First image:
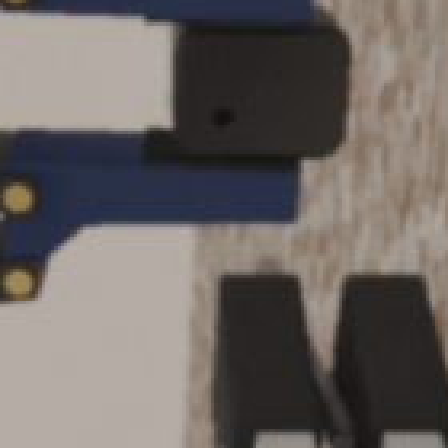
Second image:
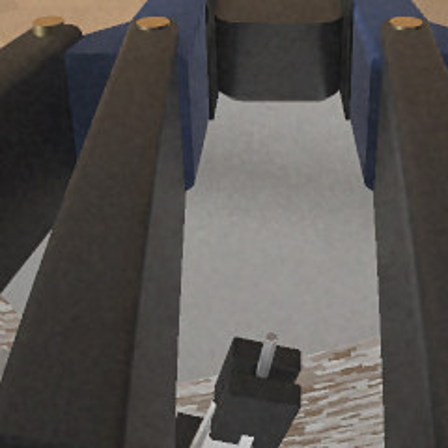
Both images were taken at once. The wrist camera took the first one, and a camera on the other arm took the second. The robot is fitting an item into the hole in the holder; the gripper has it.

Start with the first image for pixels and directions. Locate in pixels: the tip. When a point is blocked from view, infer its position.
[266, 266]
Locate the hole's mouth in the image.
[224, 118]
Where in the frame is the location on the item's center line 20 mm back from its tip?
[308, 363]
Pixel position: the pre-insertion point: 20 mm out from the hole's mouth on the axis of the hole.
[234, 155]
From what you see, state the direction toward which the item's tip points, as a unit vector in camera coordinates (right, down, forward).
[-0.13, -0.54, 0.83]
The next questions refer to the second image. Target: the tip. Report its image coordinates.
[271, 337]
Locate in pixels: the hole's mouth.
[259, 84]
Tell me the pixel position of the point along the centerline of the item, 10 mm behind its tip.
[266, 358]
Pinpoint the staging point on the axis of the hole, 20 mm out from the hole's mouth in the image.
[260, 171]
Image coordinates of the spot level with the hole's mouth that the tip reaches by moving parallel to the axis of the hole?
[269, 84]
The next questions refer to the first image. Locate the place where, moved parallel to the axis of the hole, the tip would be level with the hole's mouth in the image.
[222, 106]
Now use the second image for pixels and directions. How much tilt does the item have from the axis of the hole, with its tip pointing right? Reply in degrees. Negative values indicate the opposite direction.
8.6
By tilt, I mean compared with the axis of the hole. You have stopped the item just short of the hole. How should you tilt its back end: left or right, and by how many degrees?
Right, 8.6°
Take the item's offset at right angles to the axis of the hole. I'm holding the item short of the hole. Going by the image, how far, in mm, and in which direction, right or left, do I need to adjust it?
1.8 mm, left
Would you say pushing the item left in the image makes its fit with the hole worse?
No
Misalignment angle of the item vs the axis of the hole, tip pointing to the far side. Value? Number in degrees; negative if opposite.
-7.8
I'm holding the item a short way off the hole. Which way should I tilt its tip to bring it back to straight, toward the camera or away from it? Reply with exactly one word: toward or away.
away
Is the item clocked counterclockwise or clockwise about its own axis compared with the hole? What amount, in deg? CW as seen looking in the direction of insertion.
Can't tell exactly from this view: somewhere between 9.0° clockwise and 29.0° counterclockwise. I'd look again from closer, or from another side.
